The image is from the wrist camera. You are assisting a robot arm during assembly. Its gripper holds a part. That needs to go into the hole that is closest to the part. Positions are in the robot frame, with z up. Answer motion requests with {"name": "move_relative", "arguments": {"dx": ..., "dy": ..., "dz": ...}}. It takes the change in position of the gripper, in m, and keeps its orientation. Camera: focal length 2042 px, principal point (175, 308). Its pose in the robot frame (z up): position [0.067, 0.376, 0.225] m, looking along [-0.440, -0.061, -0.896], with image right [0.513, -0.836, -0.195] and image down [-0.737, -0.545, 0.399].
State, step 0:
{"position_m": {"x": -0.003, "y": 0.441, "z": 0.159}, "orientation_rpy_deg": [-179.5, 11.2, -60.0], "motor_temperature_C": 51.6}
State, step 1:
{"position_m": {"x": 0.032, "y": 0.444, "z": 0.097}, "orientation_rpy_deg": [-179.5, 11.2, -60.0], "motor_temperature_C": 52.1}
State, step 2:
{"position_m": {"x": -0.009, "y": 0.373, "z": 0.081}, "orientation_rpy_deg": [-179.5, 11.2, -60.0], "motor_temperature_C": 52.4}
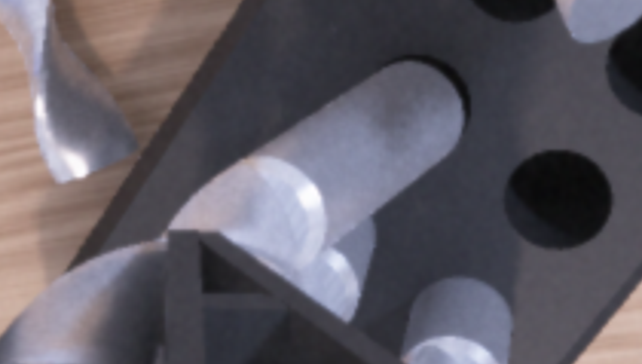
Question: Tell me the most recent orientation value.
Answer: [-179.5, 11.2, -60.0]
